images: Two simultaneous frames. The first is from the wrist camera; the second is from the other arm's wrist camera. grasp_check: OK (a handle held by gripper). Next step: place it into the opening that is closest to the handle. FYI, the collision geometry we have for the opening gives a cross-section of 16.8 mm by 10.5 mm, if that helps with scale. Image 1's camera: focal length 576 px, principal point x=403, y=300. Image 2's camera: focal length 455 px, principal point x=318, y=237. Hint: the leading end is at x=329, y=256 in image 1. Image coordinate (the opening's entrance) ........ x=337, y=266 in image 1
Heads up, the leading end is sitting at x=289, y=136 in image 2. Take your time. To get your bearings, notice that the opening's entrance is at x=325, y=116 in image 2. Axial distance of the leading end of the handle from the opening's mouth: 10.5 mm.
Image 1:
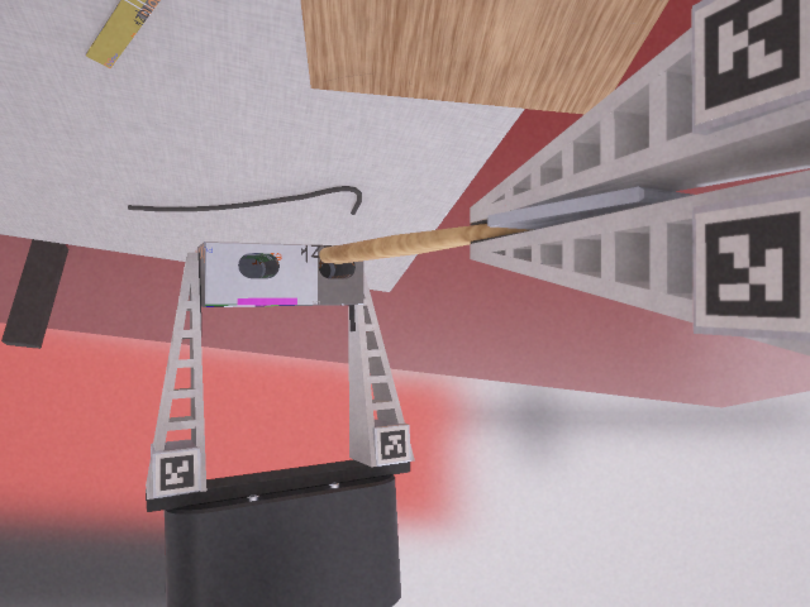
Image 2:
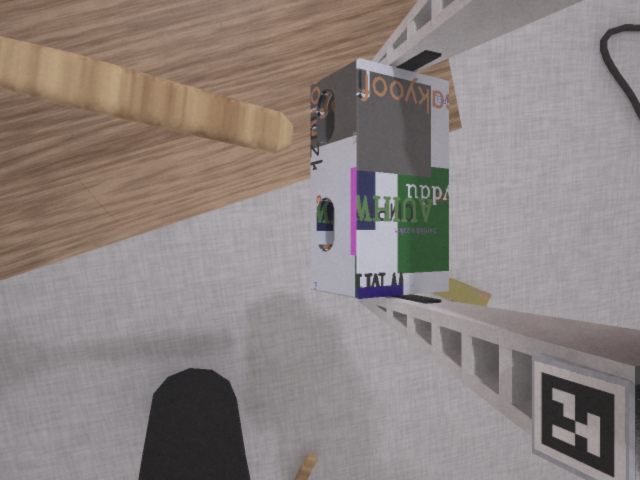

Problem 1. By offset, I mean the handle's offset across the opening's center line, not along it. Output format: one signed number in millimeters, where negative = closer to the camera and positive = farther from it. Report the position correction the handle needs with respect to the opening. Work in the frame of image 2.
-1.9
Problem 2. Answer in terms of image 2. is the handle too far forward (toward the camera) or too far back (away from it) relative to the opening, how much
too far back, 1.9 mm
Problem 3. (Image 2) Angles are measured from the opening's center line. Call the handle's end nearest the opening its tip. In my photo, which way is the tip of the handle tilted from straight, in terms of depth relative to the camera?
Toward the camera
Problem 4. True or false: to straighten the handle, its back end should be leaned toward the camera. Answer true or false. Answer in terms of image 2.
true
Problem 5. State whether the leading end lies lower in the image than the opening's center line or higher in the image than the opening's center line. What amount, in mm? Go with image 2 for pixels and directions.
lower, 7.5 mm
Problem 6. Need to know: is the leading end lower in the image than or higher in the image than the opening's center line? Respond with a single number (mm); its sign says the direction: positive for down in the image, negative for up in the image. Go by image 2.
7.5
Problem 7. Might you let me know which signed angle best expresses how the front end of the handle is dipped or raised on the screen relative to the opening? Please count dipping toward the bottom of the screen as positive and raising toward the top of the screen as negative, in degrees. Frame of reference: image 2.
+6°
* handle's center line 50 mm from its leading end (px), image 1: x=390, y=247
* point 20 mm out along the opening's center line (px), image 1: x=353, y=264
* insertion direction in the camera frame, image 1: [-0.42, 0.00, 0.91]
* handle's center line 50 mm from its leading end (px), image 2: x=111, y=90
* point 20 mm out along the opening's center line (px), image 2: x=266, y=106
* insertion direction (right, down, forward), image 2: [0.85, 0.00, 0.53]
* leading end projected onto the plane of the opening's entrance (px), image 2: x=318, y=140
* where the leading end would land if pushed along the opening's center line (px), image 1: x=322, y=257
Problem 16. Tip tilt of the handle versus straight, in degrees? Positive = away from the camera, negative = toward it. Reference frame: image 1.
-6°
